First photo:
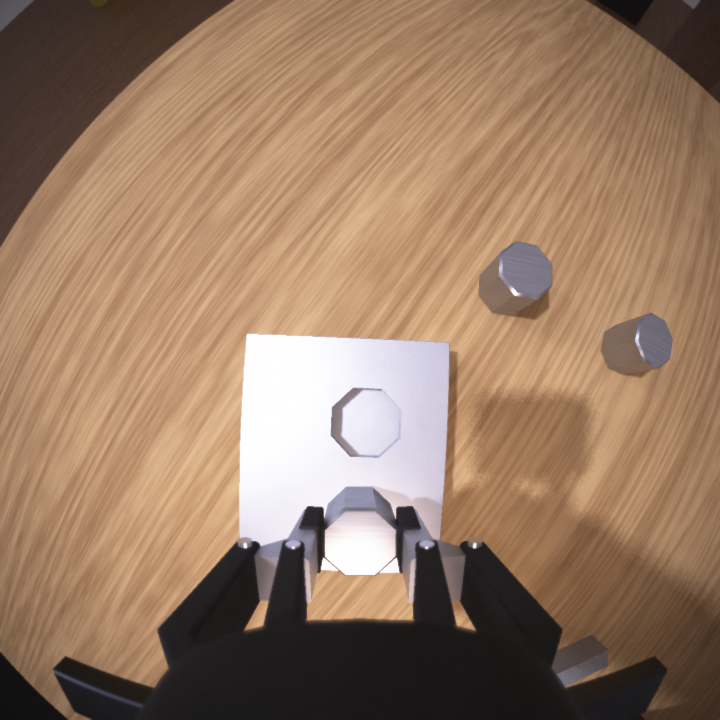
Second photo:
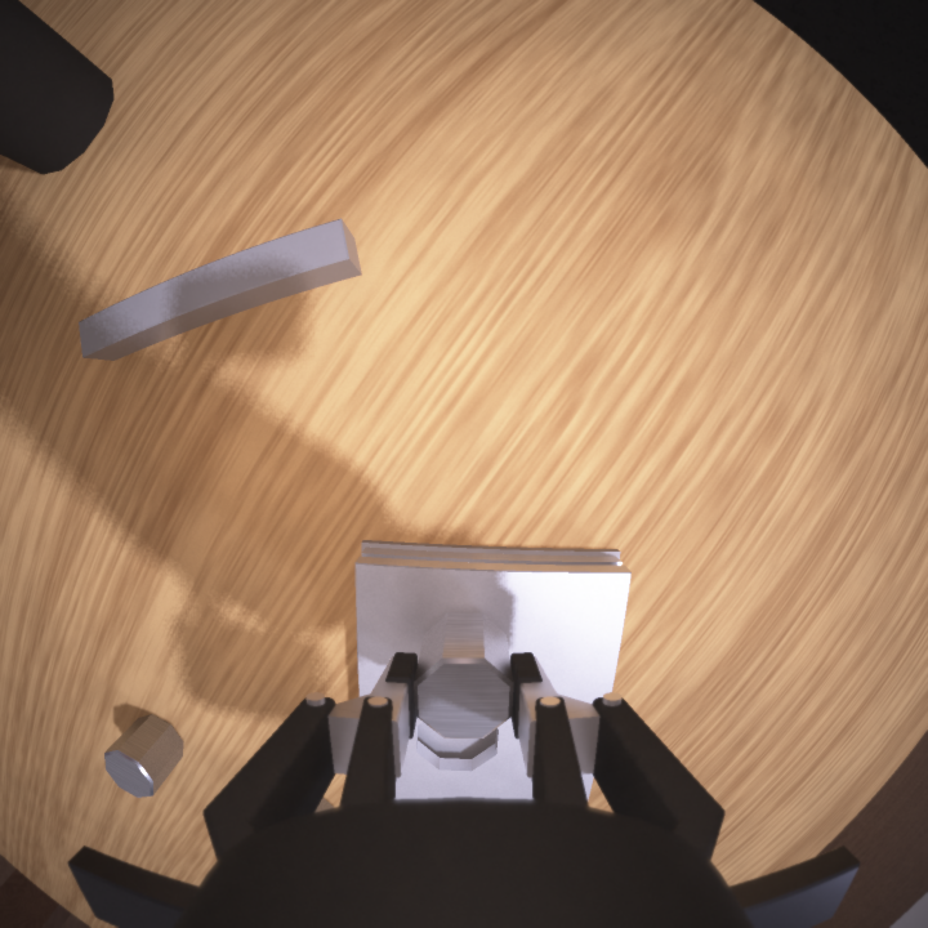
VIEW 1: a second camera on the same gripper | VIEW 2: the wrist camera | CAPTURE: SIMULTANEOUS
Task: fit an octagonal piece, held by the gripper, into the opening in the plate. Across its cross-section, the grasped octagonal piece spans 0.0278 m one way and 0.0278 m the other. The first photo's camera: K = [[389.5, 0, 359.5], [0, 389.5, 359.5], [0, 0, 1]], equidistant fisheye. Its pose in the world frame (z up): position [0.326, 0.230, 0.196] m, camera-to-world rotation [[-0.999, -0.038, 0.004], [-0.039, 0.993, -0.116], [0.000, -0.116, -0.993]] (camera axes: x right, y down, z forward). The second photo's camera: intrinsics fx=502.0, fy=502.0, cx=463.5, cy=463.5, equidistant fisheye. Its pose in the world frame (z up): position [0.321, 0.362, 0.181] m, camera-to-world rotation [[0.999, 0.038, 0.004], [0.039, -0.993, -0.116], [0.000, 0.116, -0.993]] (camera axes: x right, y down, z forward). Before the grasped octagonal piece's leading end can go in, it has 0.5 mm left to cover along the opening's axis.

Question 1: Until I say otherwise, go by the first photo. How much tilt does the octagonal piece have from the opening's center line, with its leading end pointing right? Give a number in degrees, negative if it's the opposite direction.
-1

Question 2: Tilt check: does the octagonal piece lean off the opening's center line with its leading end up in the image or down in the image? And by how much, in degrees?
Up, 1 degree

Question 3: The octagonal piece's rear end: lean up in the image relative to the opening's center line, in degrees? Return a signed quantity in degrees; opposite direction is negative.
-1

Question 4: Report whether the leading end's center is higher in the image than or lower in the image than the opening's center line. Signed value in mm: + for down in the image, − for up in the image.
+42

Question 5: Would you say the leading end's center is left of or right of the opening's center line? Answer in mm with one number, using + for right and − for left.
-3

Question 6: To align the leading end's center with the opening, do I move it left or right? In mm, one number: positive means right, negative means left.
+3
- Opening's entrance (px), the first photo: (366, 422)
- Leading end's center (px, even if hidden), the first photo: (358, 515)
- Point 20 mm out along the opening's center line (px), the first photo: (366, 425)
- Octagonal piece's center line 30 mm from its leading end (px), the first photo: (360, 538)
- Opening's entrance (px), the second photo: (456, 741)
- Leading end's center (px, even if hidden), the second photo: (465, 648)
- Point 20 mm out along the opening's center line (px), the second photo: (456, 775)
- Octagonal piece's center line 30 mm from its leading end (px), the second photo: (463, 692)
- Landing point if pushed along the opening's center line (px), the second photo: (465, 647)
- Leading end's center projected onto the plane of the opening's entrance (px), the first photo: (359, 515)
